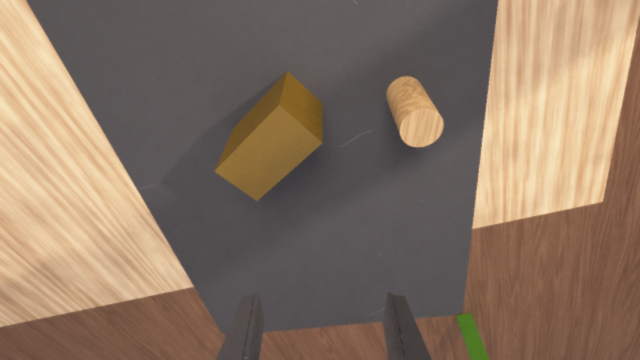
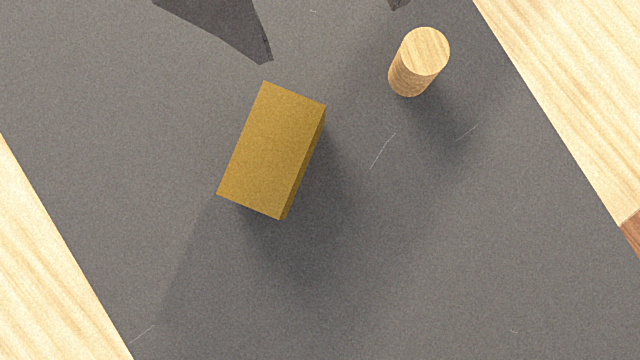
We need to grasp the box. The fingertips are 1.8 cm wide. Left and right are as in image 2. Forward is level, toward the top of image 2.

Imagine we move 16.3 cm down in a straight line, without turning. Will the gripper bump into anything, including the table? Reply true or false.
true
